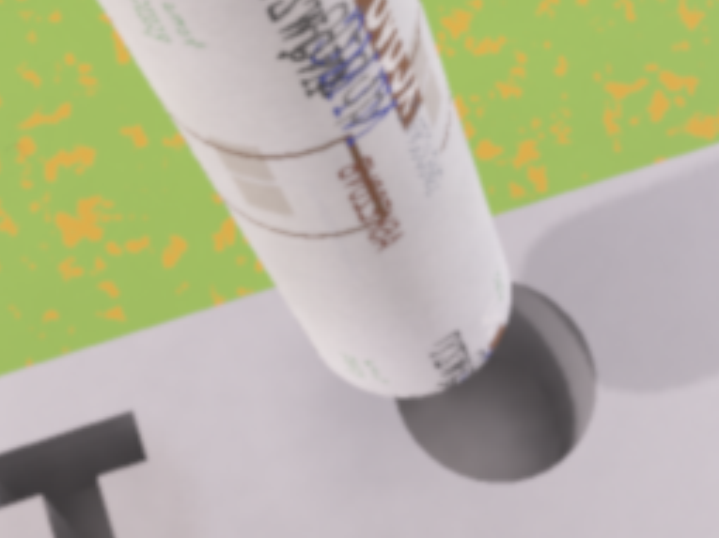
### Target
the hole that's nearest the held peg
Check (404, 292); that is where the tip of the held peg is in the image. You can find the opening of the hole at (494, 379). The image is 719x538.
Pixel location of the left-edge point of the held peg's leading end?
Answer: (301, 300)
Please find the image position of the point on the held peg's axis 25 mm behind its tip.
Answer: (363, 203)
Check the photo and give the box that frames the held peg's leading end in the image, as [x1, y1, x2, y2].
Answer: [301, 194, 509, 395]
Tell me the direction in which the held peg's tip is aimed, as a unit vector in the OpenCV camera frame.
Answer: [0.26, 0.49, 0.83]
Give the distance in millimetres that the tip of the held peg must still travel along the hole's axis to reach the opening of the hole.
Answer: Unclear from nearly end-on: probably 19 to 44 mm. A side view would help.
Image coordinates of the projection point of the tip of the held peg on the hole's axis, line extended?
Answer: (512, 330)
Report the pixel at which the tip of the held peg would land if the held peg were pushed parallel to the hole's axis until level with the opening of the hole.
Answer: (397, 344)
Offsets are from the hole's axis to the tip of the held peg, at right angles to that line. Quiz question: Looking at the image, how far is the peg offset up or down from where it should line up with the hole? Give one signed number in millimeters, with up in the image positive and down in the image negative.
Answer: +4 mm
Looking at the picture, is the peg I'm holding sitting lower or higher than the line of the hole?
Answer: higher
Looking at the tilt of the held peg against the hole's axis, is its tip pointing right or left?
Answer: Right
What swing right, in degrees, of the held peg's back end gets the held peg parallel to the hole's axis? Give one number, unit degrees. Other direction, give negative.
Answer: 10
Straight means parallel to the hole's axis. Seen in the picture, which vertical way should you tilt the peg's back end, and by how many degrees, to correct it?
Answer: Down, 6°
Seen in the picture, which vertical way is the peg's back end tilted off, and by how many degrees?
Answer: Up, 6°
